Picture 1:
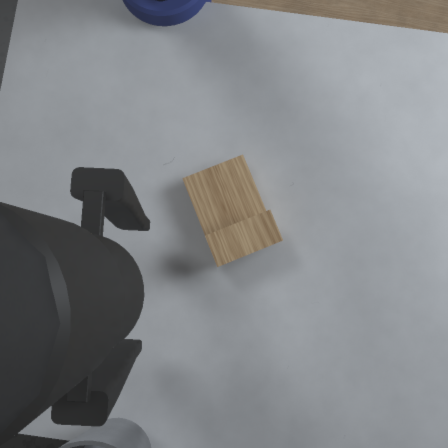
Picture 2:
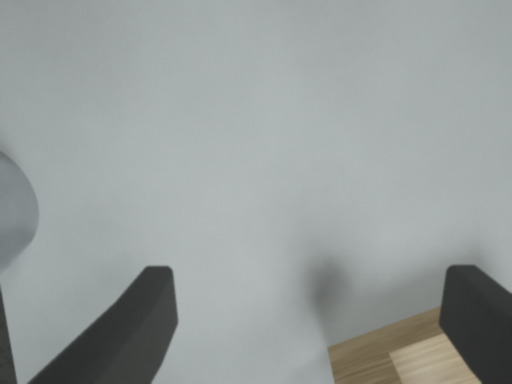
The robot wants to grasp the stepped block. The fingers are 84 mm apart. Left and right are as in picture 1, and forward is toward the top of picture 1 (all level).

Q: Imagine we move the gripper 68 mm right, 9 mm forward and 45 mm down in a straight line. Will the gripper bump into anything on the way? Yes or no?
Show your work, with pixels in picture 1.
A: Path of the gripper's tip: (131, 284) to (218, 272)
Height above the table: 55 mm to 11 mm
After 71 mm, a finger hits the stepped block at (198, 216).
Answer: Yes
